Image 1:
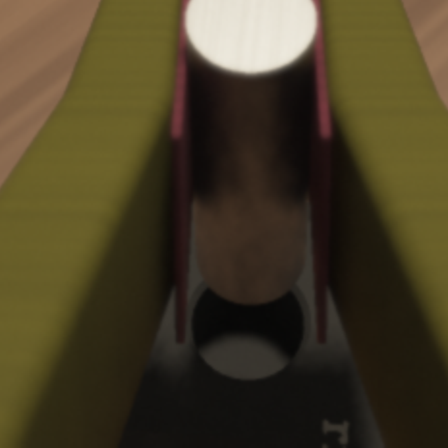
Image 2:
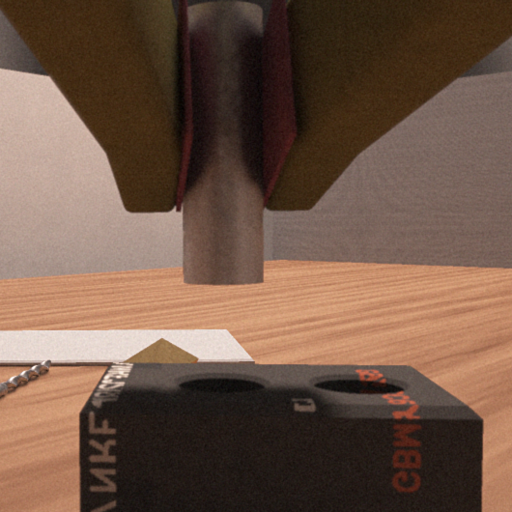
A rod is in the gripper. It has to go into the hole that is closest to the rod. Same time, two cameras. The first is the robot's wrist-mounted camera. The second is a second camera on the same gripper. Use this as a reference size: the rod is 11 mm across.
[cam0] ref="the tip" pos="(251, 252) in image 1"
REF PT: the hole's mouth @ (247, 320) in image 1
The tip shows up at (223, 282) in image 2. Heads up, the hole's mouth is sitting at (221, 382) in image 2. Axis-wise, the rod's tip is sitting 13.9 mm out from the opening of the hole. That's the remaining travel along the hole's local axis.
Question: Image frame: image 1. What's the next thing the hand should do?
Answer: It's lined up and straight, so guide it straight in.

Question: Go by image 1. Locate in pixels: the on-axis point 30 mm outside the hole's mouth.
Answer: (250, 157)

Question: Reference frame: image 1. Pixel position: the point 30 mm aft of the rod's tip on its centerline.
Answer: (251, 66)

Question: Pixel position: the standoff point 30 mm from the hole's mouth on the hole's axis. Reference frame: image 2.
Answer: (221, 164)

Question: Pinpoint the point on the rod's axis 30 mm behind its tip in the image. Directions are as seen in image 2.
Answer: (221, 60)

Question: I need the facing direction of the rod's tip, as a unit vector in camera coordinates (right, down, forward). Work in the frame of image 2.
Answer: [0.01, 1.00, 0.05]

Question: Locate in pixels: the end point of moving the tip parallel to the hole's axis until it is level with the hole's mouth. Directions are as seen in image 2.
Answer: (223, 382)

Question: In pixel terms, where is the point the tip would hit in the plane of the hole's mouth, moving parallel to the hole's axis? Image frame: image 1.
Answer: (249, 323)

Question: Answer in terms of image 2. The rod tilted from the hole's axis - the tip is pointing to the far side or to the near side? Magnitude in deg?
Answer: 0°
